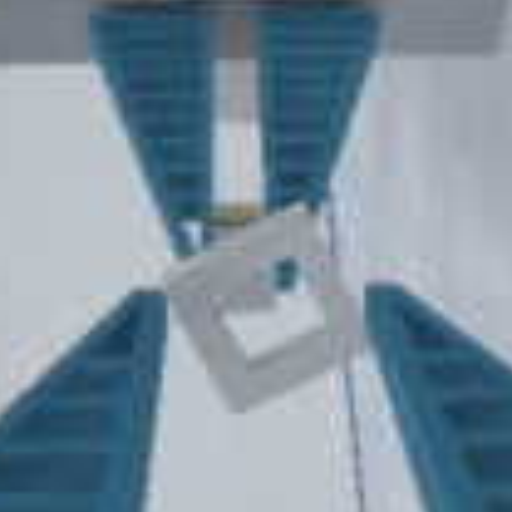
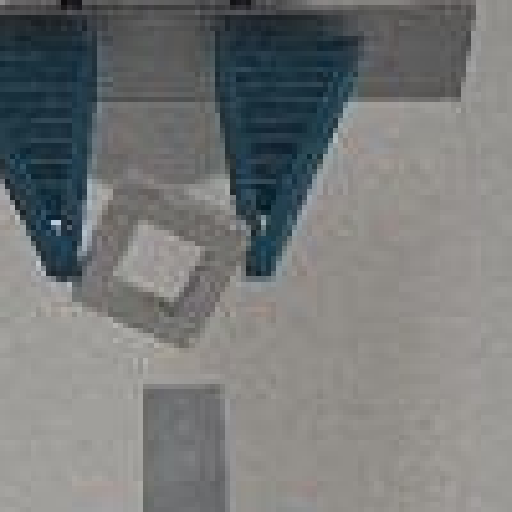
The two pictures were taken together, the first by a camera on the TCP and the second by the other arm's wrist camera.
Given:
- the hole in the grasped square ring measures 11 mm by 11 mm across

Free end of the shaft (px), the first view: (243, 282)
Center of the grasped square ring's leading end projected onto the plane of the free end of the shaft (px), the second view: (161, 404)
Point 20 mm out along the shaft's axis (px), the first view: (245, 300)

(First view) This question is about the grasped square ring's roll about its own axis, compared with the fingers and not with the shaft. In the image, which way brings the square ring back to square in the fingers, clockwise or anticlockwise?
clockwise

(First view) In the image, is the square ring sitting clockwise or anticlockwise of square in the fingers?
anticlockwise
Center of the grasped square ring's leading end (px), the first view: (266, 303)

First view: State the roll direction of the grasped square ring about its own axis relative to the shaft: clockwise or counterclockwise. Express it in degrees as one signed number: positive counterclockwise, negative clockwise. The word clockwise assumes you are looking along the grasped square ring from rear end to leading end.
27

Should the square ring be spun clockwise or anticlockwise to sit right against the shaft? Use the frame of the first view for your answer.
clockwise
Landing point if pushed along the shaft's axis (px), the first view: (260, 280)
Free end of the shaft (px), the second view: (181, 405)
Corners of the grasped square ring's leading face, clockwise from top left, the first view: (158, 272), (302, 198), (371, 332), (232, 400)
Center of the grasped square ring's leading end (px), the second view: (159, 271)

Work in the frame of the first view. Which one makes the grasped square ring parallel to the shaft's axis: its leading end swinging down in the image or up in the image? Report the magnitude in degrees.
Down, 12 degrees

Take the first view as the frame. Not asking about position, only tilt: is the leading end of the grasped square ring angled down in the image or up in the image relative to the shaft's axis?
Up

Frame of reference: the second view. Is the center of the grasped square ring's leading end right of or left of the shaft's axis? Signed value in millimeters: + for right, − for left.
-2.5

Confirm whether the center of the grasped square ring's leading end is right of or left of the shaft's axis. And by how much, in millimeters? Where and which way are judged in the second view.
Left, 2.5 mm
